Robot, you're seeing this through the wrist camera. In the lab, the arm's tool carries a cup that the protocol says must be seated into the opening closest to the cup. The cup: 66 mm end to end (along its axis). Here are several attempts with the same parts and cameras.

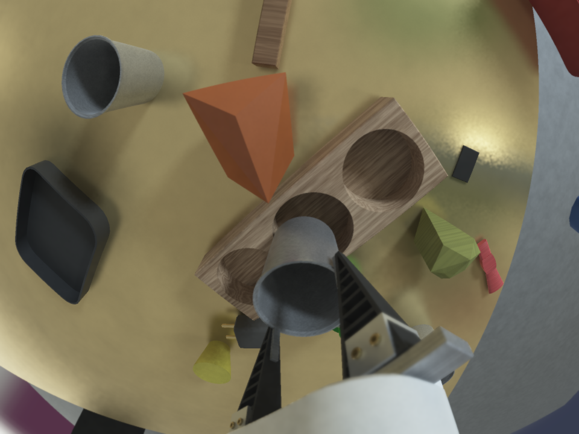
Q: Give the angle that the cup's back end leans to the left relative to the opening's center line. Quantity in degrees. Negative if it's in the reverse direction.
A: 0.8

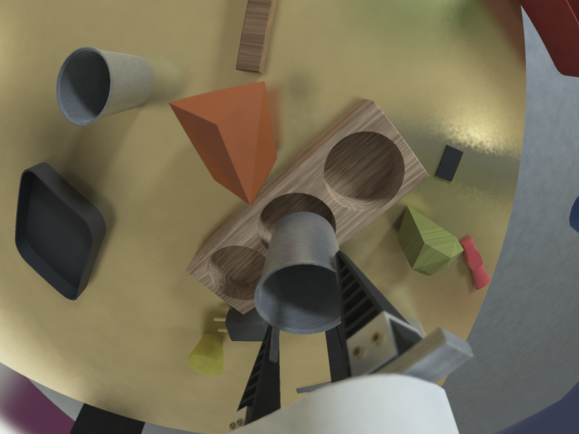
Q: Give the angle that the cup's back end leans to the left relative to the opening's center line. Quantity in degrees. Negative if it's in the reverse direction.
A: 0.0

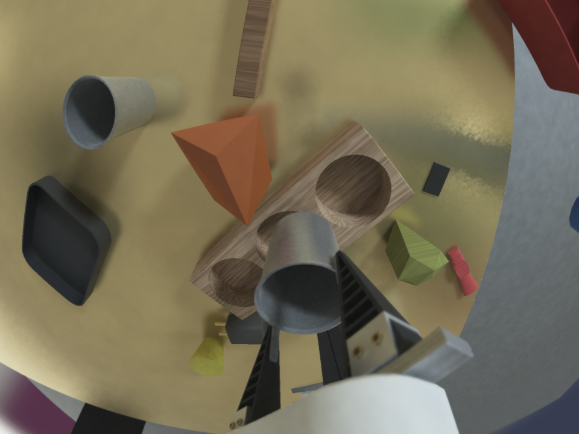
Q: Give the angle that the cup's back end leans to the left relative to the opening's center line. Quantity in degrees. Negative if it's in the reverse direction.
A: 0.0

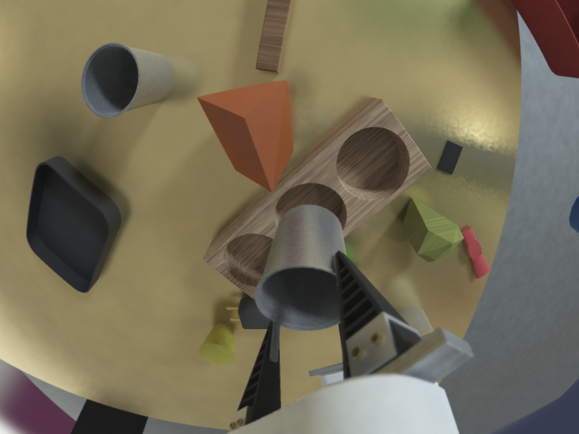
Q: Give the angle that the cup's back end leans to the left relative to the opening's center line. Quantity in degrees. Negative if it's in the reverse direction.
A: 4.4

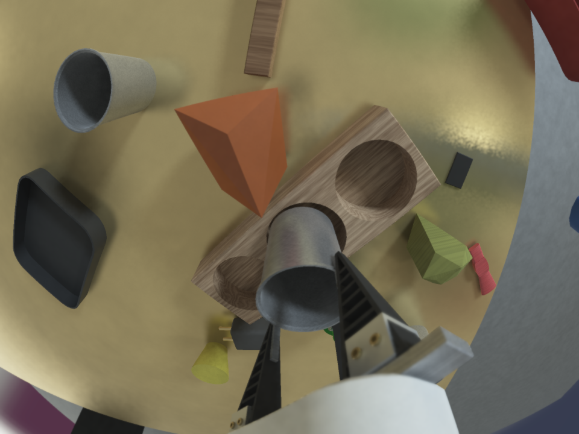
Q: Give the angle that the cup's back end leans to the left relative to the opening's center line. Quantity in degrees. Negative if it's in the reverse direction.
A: -1.2

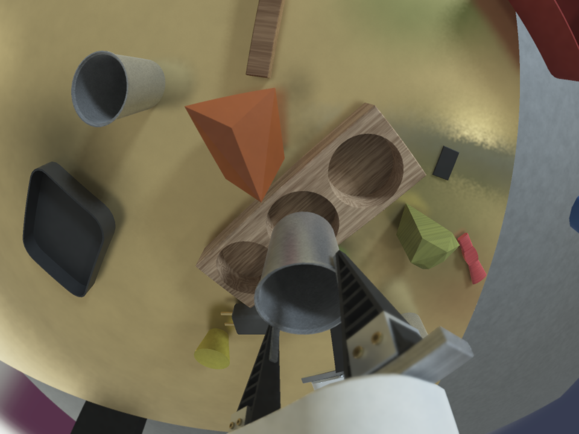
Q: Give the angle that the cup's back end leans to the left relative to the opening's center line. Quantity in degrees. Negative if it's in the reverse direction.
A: 0.0

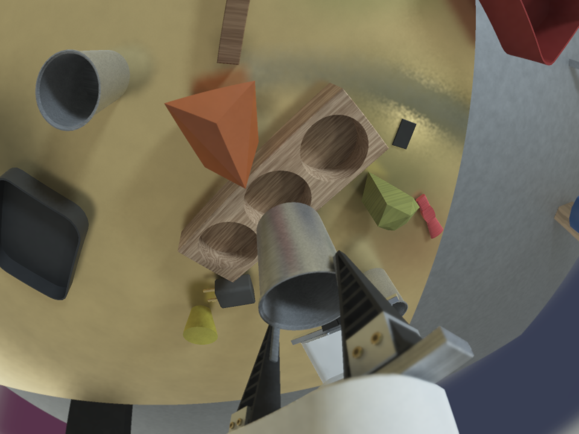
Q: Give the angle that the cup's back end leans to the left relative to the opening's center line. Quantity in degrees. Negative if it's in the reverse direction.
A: 1.5

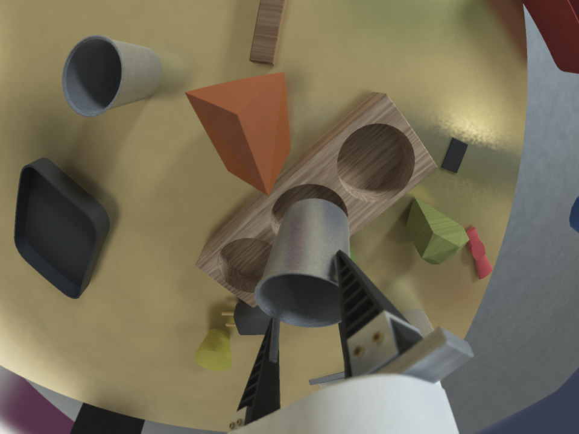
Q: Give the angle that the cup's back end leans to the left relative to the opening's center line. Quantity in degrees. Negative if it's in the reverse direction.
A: 11.3
